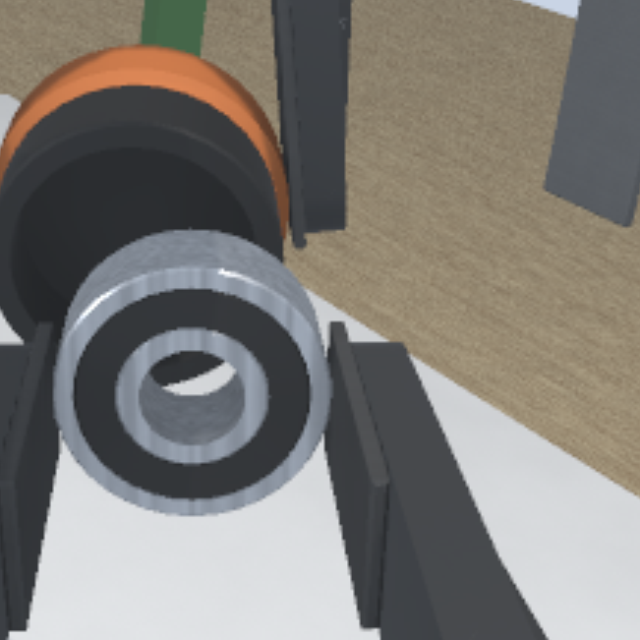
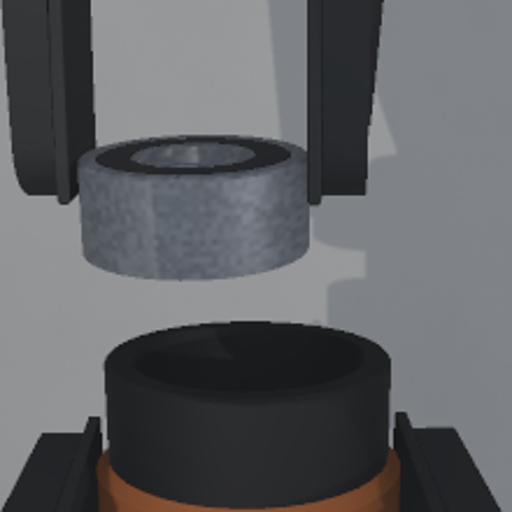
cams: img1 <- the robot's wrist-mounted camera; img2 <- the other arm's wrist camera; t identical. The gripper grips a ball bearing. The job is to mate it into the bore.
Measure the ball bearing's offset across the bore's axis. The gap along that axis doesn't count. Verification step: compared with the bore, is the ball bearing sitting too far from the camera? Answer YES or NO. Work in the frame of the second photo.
YES
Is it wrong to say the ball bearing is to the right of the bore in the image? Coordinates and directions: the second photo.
Yes
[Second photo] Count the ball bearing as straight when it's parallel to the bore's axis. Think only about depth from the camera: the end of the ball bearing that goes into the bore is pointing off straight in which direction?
Away from the camera
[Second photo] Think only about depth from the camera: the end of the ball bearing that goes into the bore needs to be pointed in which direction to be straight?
Toward the camera
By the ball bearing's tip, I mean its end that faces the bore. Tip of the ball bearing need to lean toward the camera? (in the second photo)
Yes
